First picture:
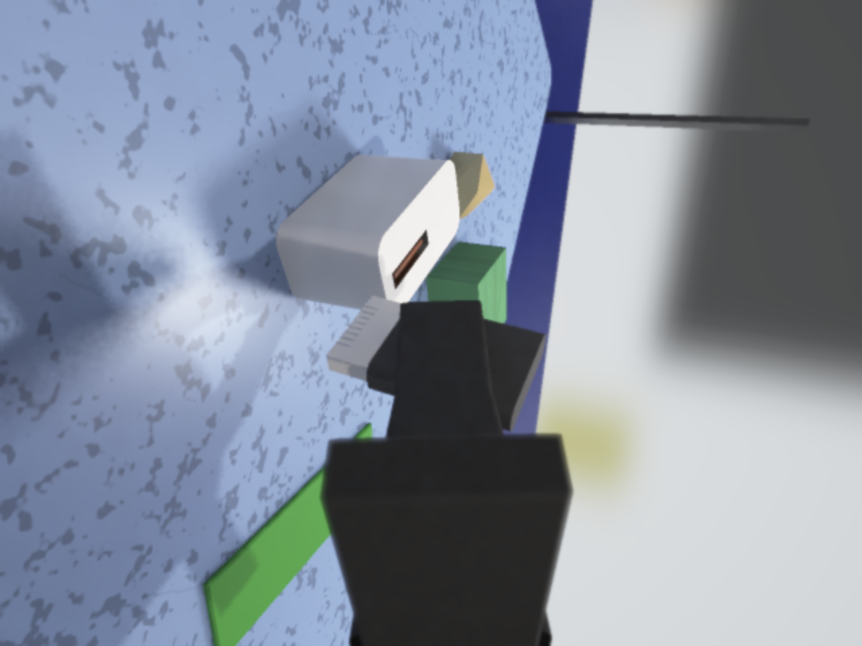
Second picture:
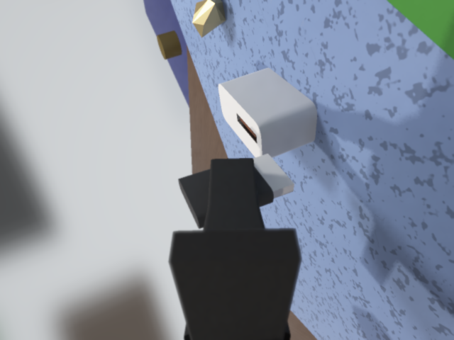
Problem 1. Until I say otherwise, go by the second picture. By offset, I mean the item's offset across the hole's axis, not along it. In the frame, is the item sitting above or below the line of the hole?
Below
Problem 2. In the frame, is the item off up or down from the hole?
down
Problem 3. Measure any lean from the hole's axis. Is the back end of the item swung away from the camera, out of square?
No
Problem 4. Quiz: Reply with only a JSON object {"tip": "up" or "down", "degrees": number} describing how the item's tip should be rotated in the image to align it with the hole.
{"tip": "up", "degrees": 4}
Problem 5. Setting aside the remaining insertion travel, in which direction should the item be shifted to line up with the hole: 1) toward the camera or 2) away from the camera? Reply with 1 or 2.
2
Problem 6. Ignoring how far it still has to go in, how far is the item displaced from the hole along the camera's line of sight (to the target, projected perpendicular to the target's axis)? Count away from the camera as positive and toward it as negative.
-25.0 mm
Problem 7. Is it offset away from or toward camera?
Toward
